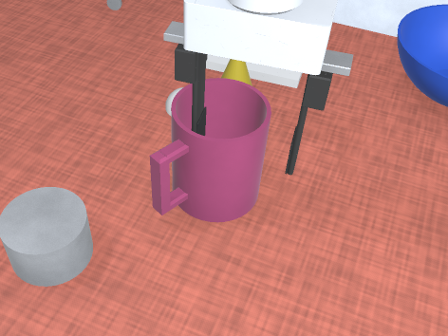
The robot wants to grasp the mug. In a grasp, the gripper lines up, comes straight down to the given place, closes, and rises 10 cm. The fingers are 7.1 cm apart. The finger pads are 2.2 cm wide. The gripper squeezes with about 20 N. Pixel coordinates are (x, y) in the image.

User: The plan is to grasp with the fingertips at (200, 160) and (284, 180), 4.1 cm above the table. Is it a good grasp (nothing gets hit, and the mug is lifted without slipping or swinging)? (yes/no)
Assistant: yes
